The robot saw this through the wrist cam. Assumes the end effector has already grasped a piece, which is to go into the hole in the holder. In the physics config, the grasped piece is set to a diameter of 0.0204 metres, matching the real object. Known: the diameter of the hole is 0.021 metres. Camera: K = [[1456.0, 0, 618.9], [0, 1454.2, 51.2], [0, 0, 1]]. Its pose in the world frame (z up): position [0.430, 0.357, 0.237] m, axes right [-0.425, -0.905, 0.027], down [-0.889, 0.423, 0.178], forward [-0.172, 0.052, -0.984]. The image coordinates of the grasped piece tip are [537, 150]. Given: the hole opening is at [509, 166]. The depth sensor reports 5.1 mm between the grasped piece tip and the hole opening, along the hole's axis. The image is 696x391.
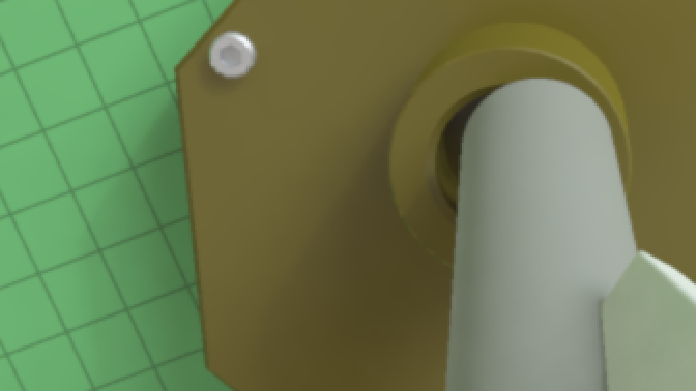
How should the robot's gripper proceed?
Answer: Tilt the piece's back end 3.0 degrees to the left and 6.6 degrees toward the top of the picture, pivoting on its tip. Shift the piece 4.0 mm to the left and 3.5 mm toward the bottom of the picture. Then guide it straight in.
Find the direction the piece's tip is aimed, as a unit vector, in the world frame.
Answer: [0.13, 0.00, -0.99]
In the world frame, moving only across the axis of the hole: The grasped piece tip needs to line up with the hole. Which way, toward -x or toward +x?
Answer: -x
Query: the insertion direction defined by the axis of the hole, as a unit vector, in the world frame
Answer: [0.00, 0.00, -1.00]
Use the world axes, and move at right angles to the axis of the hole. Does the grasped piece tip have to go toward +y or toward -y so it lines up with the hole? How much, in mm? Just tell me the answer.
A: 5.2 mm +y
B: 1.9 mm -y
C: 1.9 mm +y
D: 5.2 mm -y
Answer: A
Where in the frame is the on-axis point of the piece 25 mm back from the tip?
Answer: [543, 224]
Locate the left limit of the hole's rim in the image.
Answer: [434, 166]
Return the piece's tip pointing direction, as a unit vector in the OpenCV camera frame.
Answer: [-0.08, -0.29, 0.95]
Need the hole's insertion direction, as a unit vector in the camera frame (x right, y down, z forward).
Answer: [-0.03, -0.18, 0.98]
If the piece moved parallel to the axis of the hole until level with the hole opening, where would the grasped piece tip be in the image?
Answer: [538, 141]
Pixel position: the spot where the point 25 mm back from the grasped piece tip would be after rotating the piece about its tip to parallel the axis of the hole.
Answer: [531, 201]
